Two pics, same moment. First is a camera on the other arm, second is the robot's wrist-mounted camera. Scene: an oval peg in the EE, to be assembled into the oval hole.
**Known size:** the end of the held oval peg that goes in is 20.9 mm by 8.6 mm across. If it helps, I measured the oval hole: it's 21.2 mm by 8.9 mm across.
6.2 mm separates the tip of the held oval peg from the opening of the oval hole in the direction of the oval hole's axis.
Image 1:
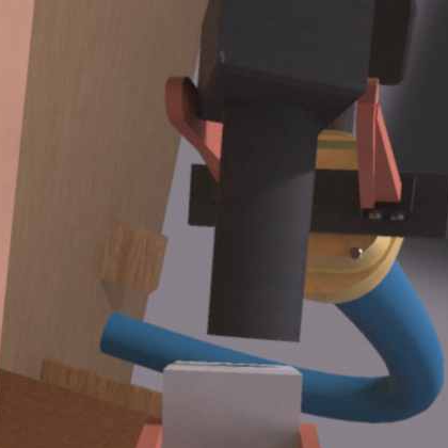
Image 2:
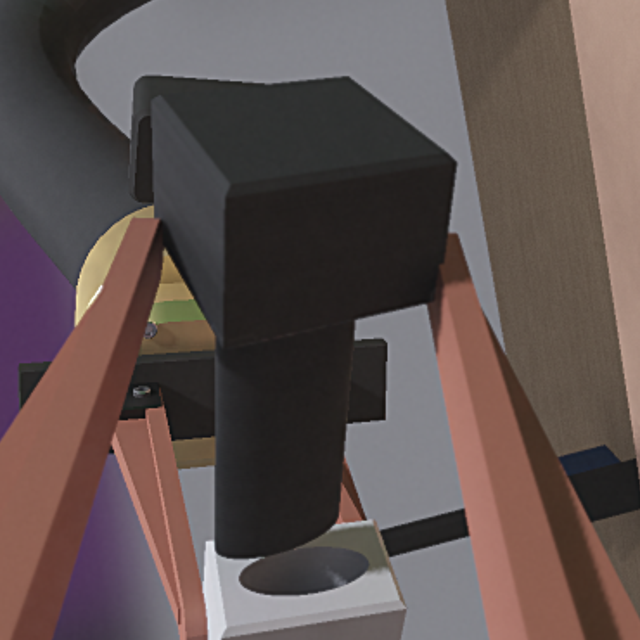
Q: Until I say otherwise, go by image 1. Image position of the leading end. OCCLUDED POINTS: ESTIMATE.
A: x=253, y=338
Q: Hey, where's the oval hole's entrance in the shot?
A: x=233, y=365
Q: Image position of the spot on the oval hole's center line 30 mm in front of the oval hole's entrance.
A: x=239, y=229
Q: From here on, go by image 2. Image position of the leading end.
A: x=278, y=530
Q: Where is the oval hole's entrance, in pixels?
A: x=305, y=570
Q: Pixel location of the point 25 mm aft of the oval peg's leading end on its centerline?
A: x=284, y=405
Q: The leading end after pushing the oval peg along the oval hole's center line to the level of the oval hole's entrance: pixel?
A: x=275, y=558
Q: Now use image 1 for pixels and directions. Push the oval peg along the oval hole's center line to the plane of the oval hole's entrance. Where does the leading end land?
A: x=252, y=366
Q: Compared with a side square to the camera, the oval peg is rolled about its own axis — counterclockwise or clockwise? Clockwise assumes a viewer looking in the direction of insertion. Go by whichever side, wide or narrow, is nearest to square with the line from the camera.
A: Counterclockwise
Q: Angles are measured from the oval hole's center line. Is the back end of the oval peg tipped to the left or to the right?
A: right
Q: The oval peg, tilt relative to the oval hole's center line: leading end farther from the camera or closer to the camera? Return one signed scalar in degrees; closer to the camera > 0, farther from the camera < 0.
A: -1
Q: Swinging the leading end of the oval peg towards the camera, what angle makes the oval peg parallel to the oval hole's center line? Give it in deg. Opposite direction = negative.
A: +1
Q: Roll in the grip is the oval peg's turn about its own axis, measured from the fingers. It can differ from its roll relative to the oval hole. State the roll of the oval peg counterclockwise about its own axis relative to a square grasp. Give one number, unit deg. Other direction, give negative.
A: +24
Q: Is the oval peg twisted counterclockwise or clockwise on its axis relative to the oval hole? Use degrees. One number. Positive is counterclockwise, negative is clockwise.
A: +11
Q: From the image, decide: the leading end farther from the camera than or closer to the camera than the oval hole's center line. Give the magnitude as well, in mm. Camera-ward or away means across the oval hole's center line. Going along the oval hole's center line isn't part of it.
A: 3 mm closer
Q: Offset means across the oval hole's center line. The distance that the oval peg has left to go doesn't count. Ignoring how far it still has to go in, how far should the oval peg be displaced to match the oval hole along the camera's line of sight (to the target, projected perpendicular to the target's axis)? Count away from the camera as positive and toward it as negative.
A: +3 mm
